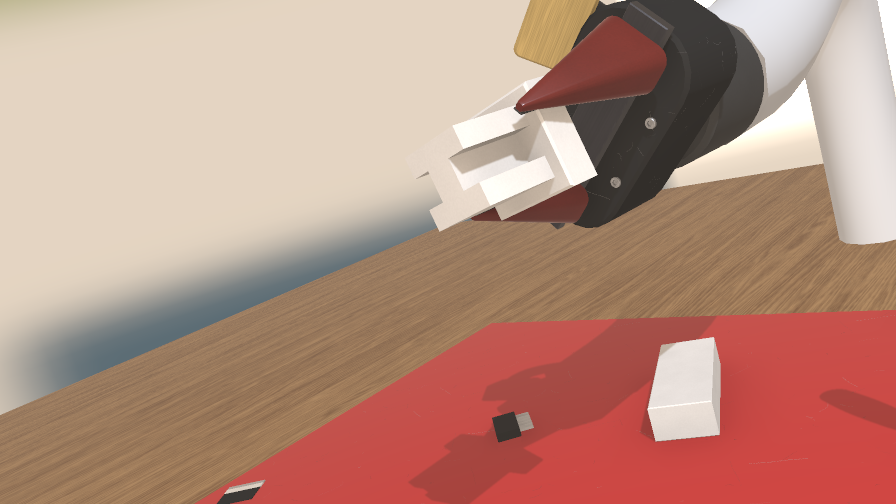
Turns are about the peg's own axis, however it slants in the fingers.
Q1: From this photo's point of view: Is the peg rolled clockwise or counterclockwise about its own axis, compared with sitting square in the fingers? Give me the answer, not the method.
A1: clockwise
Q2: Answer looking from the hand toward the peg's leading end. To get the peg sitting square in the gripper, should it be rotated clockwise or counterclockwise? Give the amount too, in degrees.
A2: clockwise, 30°
